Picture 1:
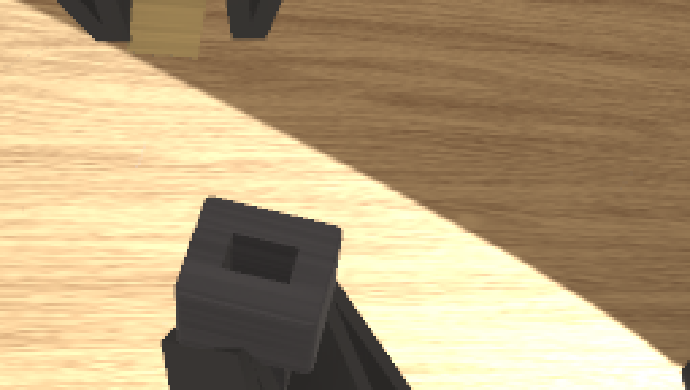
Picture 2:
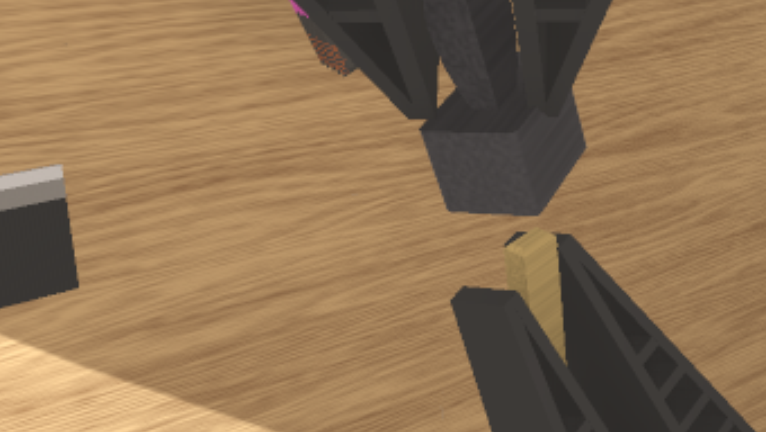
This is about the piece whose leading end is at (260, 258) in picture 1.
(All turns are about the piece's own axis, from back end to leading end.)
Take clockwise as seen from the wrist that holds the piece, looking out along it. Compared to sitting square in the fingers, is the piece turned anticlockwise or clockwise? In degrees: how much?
22° clockwise
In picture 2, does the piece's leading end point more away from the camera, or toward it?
Away
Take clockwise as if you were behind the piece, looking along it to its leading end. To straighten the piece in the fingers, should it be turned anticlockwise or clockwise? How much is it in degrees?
22° anticlockwise
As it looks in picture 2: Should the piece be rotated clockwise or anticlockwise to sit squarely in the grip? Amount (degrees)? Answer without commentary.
22° anticlockwise
